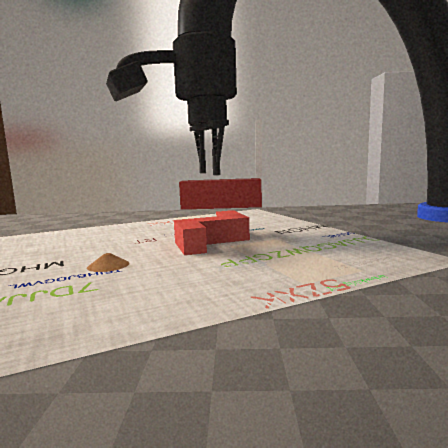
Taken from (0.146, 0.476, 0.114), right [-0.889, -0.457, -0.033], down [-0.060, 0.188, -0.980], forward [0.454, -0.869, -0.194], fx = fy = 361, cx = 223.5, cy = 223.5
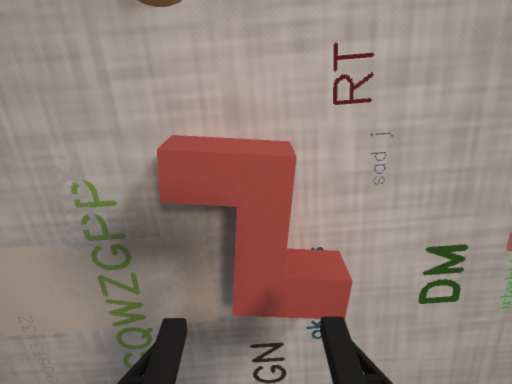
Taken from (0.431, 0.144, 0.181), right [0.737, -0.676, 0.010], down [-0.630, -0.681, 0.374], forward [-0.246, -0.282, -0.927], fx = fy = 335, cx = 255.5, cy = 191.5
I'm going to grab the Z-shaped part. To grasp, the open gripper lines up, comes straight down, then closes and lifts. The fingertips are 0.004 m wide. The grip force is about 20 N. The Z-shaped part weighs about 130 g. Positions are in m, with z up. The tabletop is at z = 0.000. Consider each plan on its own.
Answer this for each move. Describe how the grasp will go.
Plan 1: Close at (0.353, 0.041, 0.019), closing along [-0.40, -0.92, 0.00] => A finger hits the Z-shaped part on the way in.
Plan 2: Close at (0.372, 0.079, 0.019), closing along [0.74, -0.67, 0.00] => It's held firmly, and lifts cleanly.
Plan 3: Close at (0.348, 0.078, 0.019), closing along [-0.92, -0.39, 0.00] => A finger hits the Z-shaped part on the way in.
